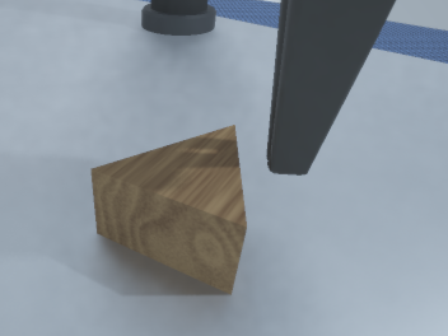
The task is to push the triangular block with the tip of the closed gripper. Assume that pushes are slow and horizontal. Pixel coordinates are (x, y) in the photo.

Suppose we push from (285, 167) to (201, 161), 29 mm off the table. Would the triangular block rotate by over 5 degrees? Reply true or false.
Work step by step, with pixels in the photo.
In the photo, it goes mostly left.
The center of mass is at (187, 201). Projected to the push's height, it's at (189, 180).
The push's line passes above the center of mass.
Pushing left, above the center of mass, turns it counterclockwise.
Answer: true
